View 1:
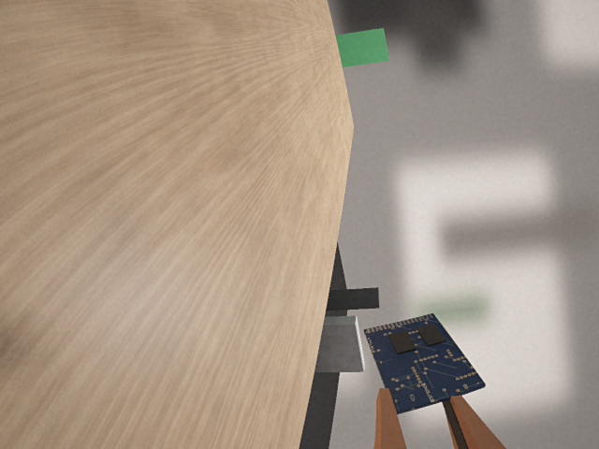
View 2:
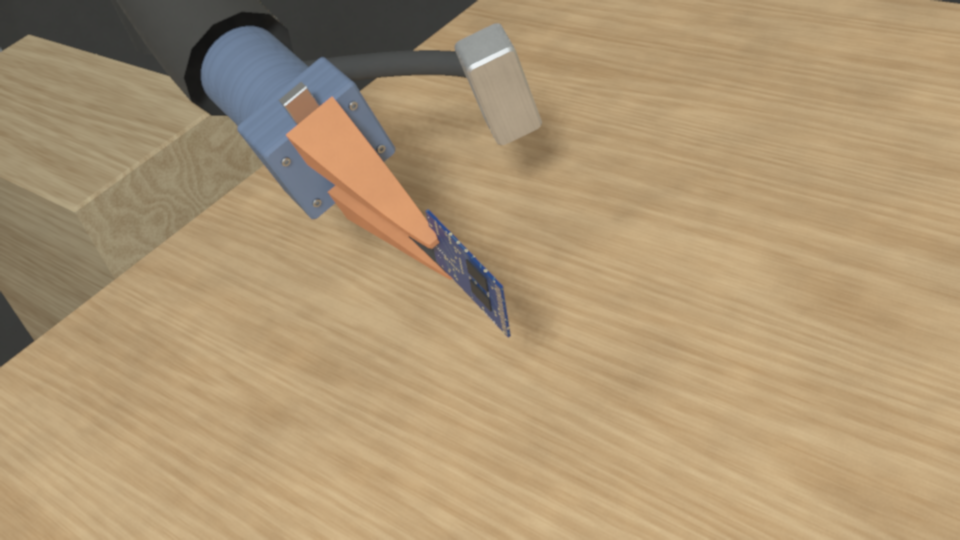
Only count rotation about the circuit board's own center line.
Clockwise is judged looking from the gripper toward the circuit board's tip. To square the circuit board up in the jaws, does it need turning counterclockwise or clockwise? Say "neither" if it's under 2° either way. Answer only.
Clockwise
